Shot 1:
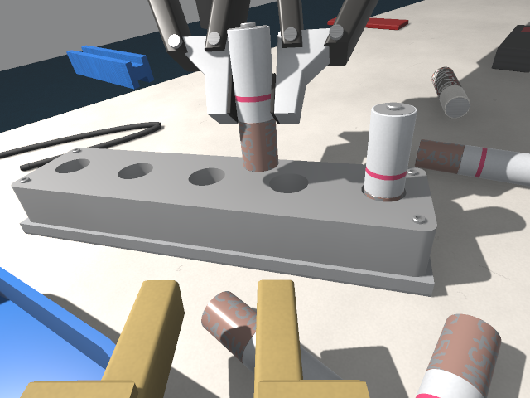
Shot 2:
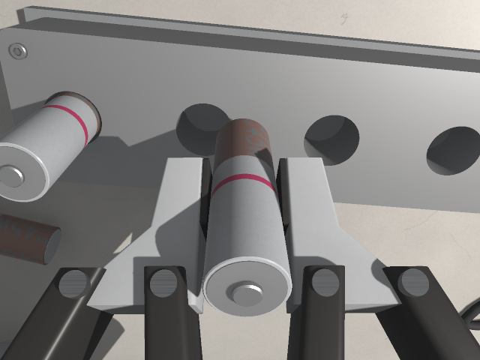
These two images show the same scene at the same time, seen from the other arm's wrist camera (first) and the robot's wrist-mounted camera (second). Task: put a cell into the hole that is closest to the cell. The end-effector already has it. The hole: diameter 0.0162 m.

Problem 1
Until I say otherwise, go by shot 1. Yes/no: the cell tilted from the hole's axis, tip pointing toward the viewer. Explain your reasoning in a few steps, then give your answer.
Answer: If it were straight, the cell would be seen about 64° from end-on
It's seen about 67° from end-on
Its rear end leans 67 - 64 = 3° away from the viewer, so its tip points toward the viewer
So: Yes
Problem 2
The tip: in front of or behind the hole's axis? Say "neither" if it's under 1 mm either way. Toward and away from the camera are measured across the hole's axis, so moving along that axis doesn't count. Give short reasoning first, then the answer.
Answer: Shot 1: tip at [261, 165], hole at [288, 182]
Shot 2: tip at [242, 142], hole at [204, 130]
Let g be the gap along the axis, d the offset away from shot 1's camera, and s the offset to the right in shot 1
s ≈ -10.7 mm
In shot 1 it looks 7.6 mm out along the axis: 0.87 g + 0.49 d + 0.02 s = 7.6
In shot 2 it looks 0.6 mm out along the axis: 0.4 g + 0.82 d + 0.41 s = 0.6
Solving: g = 7.7 mm, d = 2.3 mm
So: Behind
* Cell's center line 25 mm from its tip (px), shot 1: [255, 102]
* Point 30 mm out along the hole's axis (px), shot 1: [285, 111]
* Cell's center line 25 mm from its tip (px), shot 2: [244, 197]
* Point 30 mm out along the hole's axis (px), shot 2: [191, 184]
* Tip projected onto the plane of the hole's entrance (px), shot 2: [242, 130]
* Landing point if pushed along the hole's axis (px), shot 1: [262, 181]
